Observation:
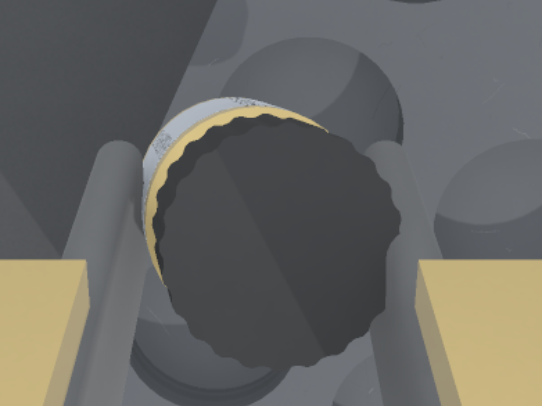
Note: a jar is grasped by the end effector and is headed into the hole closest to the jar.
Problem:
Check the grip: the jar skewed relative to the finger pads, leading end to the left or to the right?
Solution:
left
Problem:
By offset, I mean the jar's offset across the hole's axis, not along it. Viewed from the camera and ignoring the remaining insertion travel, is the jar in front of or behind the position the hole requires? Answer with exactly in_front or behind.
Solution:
behind
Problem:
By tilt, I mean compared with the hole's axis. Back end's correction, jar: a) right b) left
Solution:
b
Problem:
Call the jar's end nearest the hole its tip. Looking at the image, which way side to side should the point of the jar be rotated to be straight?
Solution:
Right
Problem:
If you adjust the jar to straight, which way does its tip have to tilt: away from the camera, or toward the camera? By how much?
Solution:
Toward the camera, 13 degrees
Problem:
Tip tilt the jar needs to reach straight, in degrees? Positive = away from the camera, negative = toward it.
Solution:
-13°
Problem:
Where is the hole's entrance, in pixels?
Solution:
(308, 130)
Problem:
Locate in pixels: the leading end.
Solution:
(228, 187)
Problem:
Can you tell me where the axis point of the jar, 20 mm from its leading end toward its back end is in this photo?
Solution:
(253, 213)
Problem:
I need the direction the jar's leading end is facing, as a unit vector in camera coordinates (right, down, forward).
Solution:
[-0.16, -0.01, 0.99]
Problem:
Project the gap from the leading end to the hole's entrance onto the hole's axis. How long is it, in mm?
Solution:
10.8 mm
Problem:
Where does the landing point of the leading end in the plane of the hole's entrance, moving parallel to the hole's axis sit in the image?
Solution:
(234, 161)
